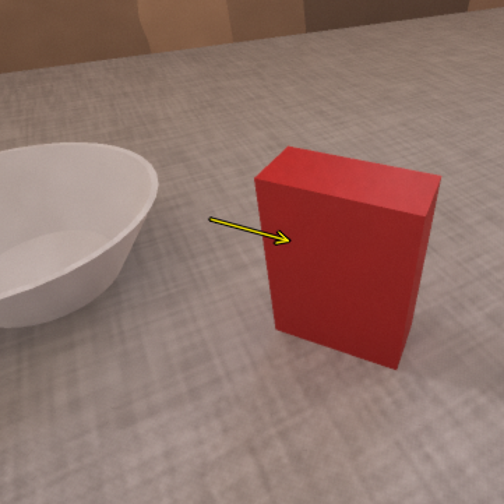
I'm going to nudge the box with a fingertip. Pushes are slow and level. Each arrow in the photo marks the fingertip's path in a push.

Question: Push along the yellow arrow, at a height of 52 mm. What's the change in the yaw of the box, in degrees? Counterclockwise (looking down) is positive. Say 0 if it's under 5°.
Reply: 0
